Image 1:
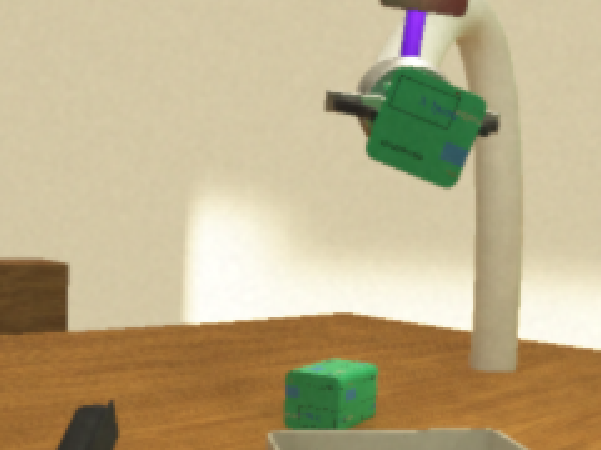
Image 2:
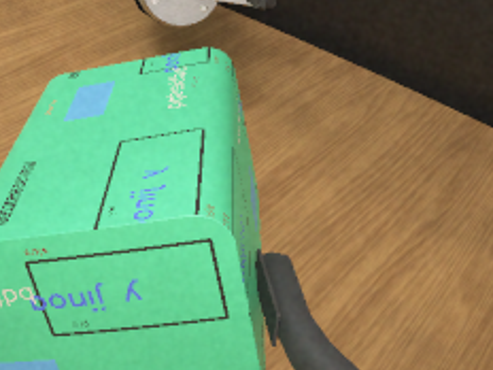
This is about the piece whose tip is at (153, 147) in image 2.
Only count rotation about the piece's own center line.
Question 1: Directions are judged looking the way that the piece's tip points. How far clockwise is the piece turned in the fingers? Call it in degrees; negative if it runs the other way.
-14
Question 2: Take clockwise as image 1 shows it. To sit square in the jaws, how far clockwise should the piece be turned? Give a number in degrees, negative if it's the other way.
-14
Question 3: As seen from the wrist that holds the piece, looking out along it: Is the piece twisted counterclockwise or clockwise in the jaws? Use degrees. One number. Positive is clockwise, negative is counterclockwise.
-14
